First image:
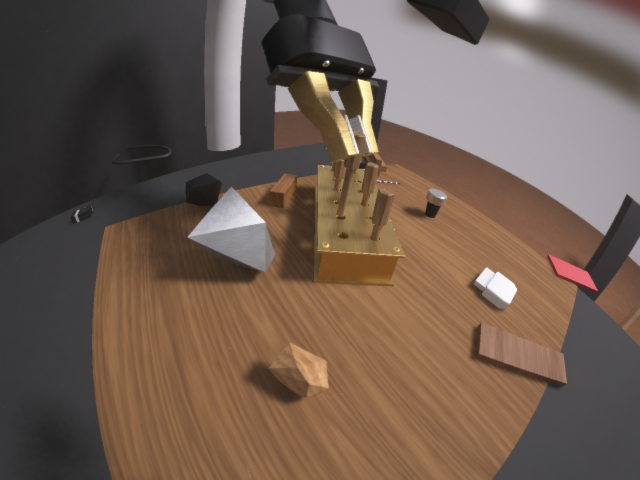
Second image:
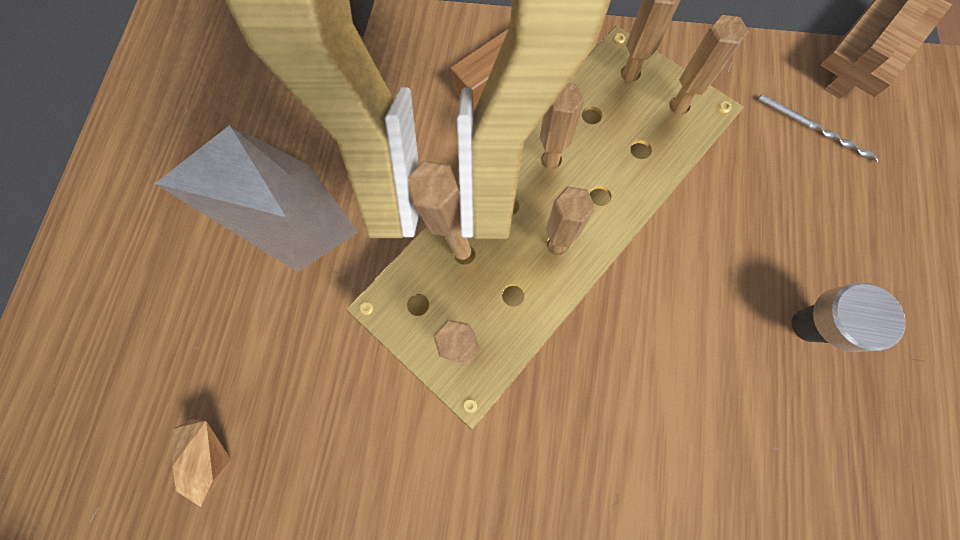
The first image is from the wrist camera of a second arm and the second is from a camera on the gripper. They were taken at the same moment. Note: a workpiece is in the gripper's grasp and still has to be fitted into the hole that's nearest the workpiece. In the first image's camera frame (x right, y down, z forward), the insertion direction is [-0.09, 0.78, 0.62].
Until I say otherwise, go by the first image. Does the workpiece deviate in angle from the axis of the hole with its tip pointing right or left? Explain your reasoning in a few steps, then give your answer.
Tip at [340, 214]
50 mm back along its center line: [353, 155]
If it were straight, that would be at [349, 153]
The difference has a component of 4.1 px right
At about 1.46 px/mm, that's 4.1 / 1.46 = 2.8 mm
Its back end leans asin(2.8 / 50) = 3° that way, so its tip points left
=> left
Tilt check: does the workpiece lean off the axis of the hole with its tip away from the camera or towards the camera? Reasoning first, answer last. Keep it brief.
If it were straight, the workpiece would be seen about 59° from end-on
It's seen about 57° from end-on
Its back end leans 59 - 57 = 2° towards the camera, so its tip points away from the camera
=> away
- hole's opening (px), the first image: [340, 216]
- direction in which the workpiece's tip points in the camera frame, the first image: [-0.14, 0.73, 0.67]
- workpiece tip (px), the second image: [462, 251]
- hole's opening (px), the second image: [464, 254]
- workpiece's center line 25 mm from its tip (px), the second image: [454, 233]
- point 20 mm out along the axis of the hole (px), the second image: [459, 236]
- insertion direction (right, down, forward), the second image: [0.05, 0.24, 0.97]
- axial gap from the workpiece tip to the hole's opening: 2.4 mm
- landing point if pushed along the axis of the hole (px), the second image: [463, 253]
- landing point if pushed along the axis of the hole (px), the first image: [340, 216]
